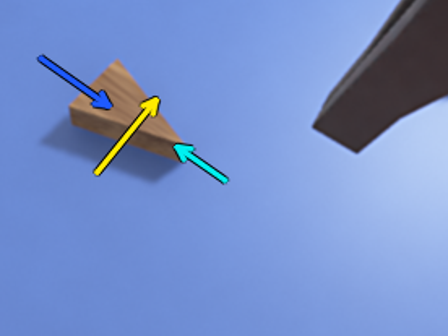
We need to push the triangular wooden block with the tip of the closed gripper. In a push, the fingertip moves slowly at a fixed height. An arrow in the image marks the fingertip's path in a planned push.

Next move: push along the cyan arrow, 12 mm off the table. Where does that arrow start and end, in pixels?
From (225, 180) to (177, 146)

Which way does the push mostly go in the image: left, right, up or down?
left

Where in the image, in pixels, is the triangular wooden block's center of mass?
(123, 111)

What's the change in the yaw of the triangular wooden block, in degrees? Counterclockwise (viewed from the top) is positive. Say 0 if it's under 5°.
0
